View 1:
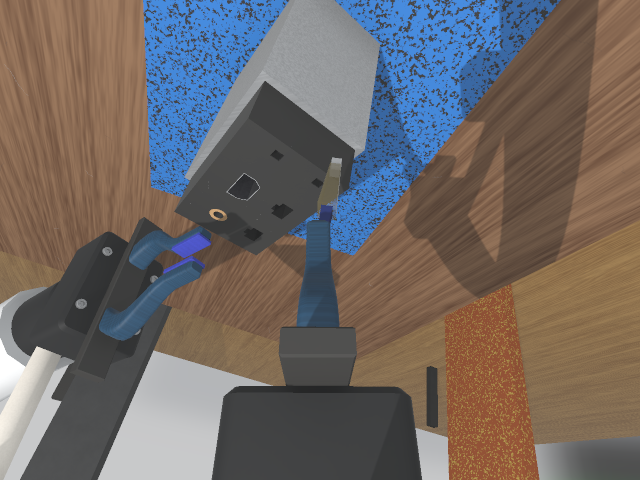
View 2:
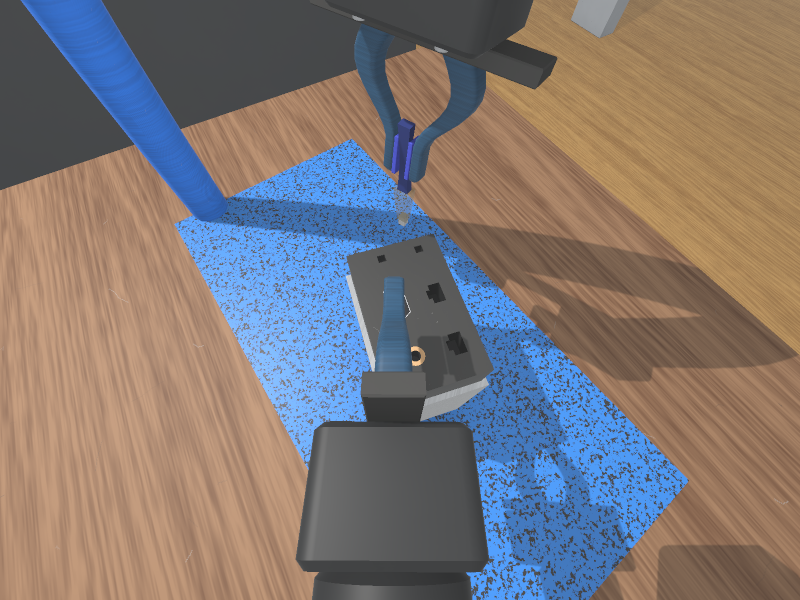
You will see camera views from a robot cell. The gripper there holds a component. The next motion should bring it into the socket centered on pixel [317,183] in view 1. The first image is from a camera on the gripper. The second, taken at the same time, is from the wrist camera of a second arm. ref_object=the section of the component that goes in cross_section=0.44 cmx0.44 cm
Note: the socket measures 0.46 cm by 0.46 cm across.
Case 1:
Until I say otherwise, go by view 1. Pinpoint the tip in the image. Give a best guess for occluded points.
[336, 161]
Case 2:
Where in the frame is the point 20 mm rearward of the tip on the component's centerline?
[330, 194]
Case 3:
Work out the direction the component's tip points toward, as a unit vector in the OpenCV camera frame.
[0.16, -0.80, 0.58]
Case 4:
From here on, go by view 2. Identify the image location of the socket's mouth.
[418, 248]
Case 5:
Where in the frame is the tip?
[403, 223]
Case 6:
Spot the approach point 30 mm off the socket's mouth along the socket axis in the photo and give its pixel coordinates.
[422, 217]
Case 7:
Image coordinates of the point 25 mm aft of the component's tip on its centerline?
[404, 194]
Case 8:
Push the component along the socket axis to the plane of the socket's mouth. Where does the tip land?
[403, 225]
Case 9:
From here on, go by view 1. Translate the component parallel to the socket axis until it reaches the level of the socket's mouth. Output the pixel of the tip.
[337, 157]
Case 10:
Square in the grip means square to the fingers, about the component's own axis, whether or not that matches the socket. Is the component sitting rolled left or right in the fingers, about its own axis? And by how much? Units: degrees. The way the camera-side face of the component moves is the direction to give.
Unclear from this view: probably between 27° left and 9° right. A closer look or another angle would help.
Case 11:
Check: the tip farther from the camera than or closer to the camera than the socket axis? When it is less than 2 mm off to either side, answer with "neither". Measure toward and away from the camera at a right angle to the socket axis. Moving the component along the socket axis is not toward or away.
closer
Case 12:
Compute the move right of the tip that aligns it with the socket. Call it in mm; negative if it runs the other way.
-6.6
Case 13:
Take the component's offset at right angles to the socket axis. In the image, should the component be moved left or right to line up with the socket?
Left
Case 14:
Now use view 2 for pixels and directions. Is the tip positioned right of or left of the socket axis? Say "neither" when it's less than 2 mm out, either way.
left
